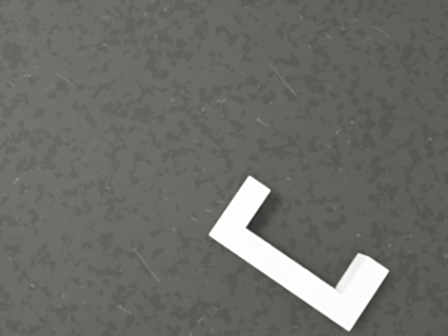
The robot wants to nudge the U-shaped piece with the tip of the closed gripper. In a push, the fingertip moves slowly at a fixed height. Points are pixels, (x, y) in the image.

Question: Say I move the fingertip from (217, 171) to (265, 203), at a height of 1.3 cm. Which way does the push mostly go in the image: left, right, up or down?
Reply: right

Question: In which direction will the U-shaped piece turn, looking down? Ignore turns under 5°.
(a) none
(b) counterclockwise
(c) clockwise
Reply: c
